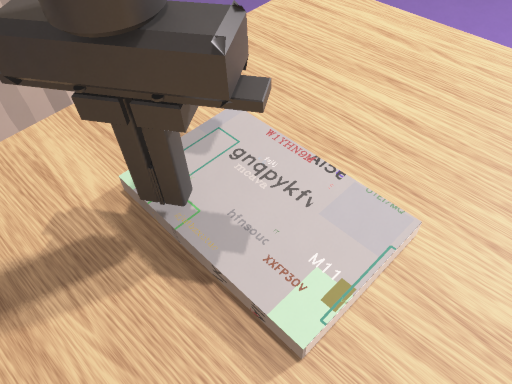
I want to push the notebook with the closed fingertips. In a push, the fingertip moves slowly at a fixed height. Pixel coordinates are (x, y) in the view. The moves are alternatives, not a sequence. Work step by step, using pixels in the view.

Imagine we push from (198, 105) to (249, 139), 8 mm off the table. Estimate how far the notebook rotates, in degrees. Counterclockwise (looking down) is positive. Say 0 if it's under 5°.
Center of mass: (260, 204)
Looking along the push, its line passes 34 mm left of the center of mass.
Pushing on the left turns it clockwise.
Answer: -13

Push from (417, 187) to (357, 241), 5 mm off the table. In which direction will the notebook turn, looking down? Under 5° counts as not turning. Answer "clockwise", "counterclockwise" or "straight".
Center of mass: (260, 204)
Looking along the push, its line passes 55 mm left of the center of mass.
Pushing on the left turns it clockwise.
Answer: clockwise

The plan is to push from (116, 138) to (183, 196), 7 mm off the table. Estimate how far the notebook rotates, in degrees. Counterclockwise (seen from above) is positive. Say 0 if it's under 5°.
Center of mass: (260, 204)
Looking along the push, its line passes 28 mm right of the center of mass.
Pushing on the right turns it counterclockwise.
Answer: 12

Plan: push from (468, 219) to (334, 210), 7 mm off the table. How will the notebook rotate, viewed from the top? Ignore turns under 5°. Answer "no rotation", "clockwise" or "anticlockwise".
Center of mass: (260, 204)
Looking along the push, its line passes 2 mm left of the center of mass.
The fingertip meets that side 51° from head-on, so it slides along it, and the force ends up left of the center of mass.
That turns it clockwise.
Answer: clockwise

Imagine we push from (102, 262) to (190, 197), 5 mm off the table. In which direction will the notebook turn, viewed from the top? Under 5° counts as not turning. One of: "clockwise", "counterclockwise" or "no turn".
Center of mass: (260, 204)
Looking along the push, its line passes 36 mm left of the center of mass.
Pushing on the left turns it clockwise.
Answer: clockwise

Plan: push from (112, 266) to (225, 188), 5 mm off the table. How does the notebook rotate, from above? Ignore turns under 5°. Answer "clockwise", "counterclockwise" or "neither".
Center of mass: (260, 204)
Looking along the push, its line passes 25 mm left of the center of mass.
Pushing on the left turns it clockwise.
Answer: clockwise
